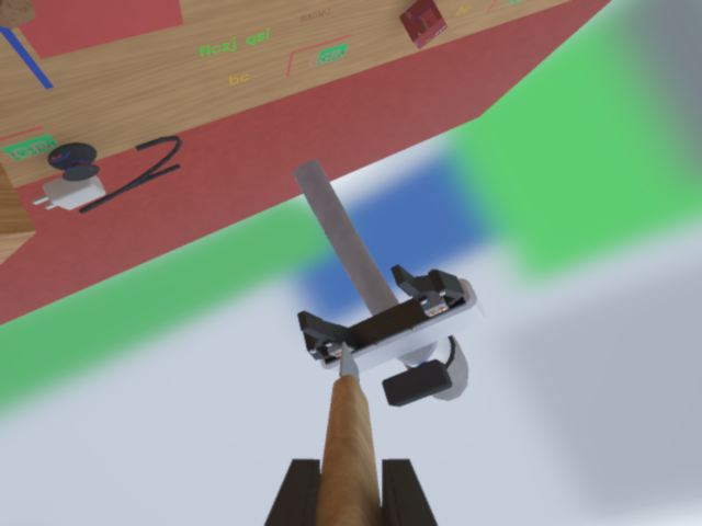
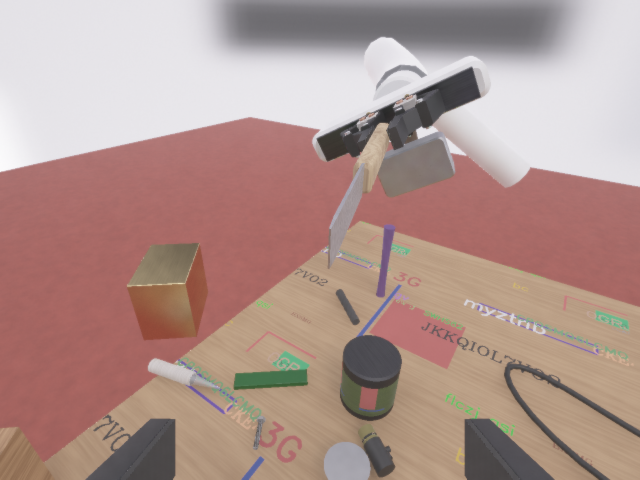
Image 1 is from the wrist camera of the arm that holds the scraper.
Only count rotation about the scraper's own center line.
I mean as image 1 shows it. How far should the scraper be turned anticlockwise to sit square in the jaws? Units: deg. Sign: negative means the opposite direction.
-28
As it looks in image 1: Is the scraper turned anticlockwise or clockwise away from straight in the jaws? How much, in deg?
Anticlockwise, 28°
